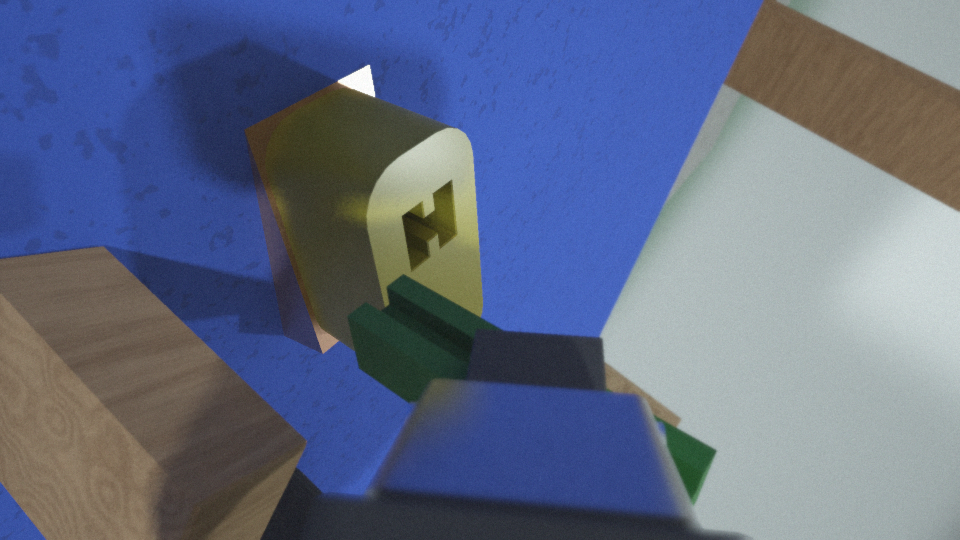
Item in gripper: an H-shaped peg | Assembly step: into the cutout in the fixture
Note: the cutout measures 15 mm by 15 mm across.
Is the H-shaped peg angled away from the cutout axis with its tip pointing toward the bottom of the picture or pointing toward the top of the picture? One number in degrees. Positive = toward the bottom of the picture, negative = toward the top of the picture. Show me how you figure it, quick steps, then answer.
Tip at (381, 321)
10 mm back along its center line: (420, 346)
If it were straight, that would be at (420, 346)
The difference has a component of 0.0 px toward the top of the picture
At about 5.74 px/mm, that's 0.0 / 5.74 = 0.0 mm
Its tail end leans asin(0.0 / 10) = 0° that way
Answer: 0

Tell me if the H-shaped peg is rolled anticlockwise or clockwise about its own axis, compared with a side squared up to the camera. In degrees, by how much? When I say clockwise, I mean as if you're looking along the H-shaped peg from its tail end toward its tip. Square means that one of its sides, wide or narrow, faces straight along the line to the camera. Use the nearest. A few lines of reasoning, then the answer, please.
Across its tip, its midline runs from (353, 343) to (407, 300)
Square to the camera, that would run from (360, 353) to (401, 289)
So it's rolled about 31° clockwise
Answer: 31 degrees clockwise

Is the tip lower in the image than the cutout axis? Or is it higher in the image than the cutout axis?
lower

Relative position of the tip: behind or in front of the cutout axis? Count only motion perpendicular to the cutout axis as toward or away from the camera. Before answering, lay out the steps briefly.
Tip at (381, 321), cutout at (431, 226)
Gap along the axis ≈ 11.4 mm
Pushed straight in, it lands at (339, 295)
Its miss has a component of 46.0 px toward the viewer
Scale that way ≈ 2.97 px/mm
Offset = 46.0 / 2.97 = 15.5 mm
Answer: in front
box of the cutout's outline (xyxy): [403, 182, 456, 269]
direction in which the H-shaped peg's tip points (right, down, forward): [-0.78, -0.40, 0.48]
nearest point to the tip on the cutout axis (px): (472, 246)
